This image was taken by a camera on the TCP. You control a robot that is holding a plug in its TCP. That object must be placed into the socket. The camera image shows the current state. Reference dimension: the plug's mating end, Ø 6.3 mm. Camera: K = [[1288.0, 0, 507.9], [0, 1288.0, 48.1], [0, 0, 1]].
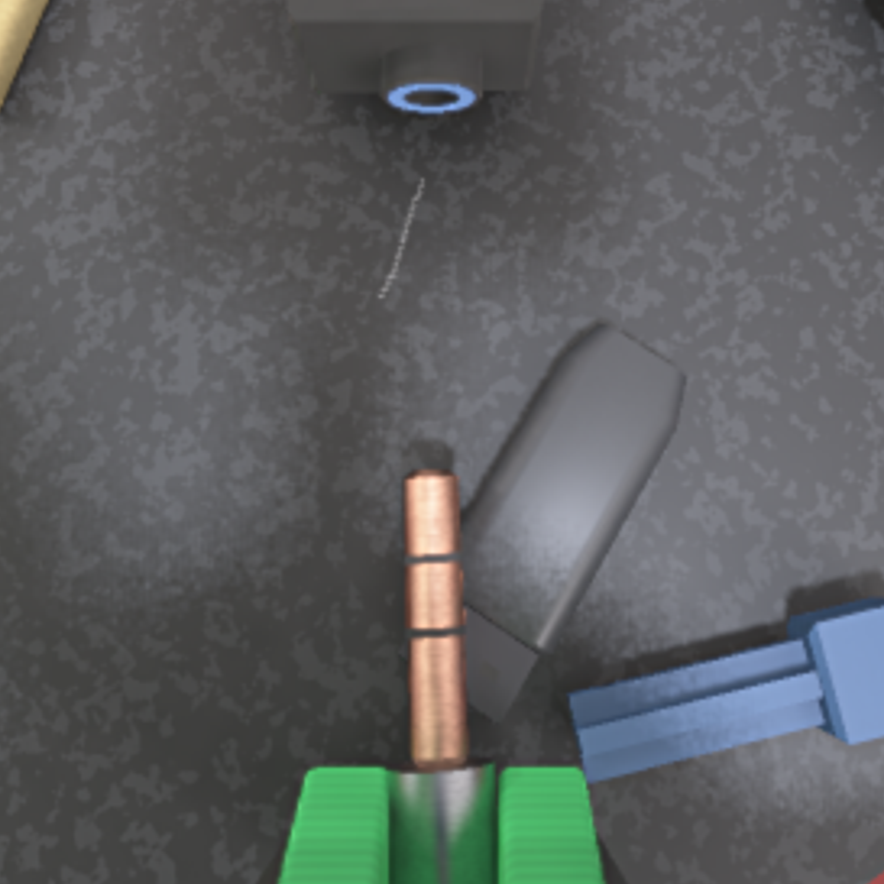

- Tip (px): (430, 470)
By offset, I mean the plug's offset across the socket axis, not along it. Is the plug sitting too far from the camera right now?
Yes
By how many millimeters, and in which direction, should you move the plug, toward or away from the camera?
5.6 mm toward the camera
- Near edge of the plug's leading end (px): (430, 469)
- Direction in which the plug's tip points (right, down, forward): [-0.06, -0.93, 0.37]
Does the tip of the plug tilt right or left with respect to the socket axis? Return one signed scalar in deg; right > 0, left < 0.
-2.3
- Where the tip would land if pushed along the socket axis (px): (431, 111)
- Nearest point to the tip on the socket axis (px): (430, 467)
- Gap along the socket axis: 43.5 mm
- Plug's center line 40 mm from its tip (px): (444, 873)
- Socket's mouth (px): (431, 97)
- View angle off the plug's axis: 86.3°
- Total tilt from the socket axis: 2.5°
